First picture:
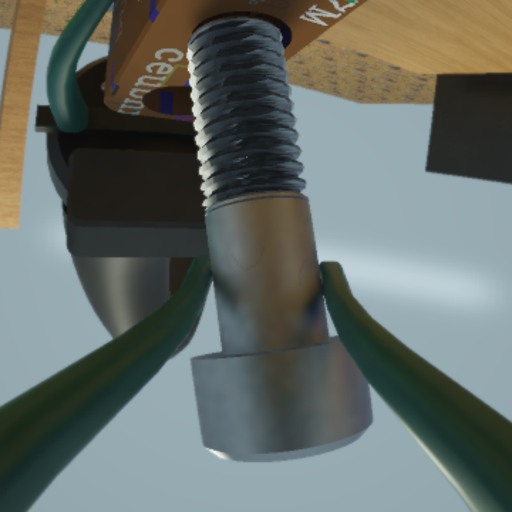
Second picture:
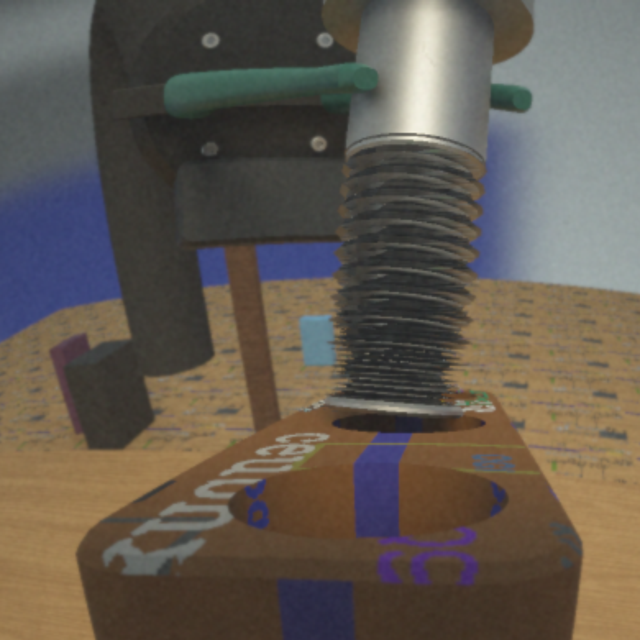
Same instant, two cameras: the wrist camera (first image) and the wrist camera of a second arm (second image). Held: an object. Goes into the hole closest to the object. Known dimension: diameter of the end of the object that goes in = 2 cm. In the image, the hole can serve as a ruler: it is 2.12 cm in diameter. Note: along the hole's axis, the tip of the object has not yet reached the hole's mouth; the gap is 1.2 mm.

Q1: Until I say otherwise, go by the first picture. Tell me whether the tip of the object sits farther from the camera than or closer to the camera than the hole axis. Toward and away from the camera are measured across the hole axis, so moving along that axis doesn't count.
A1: closer

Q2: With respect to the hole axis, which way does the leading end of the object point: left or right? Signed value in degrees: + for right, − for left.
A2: -7

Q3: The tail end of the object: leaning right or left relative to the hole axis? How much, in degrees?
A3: 7° right

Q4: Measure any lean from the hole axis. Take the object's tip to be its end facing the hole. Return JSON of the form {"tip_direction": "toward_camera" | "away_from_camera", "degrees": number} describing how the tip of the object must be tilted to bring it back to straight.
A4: {"tip_direction": "toward_camera", "degrees": 2}

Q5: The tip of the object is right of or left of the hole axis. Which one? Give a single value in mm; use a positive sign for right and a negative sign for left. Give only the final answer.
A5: -2
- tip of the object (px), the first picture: (233, 39)
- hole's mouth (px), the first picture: (242, 37)
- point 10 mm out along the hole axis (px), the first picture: (242, 79)
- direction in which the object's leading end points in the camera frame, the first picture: [-0.14, -0.98, 0.15]
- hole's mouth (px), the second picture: (408, 421)
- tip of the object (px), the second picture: (393, 411)
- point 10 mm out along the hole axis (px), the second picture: (408, 349)
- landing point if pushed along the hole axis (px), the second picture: (393, 420)
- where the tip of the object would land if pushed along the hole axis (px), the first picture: (233, 34)

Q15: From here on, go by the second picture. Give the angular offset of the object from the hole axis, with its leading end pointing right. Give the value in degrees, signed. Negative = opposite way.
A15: -5

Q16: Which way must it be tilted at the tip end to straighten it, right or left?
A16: right
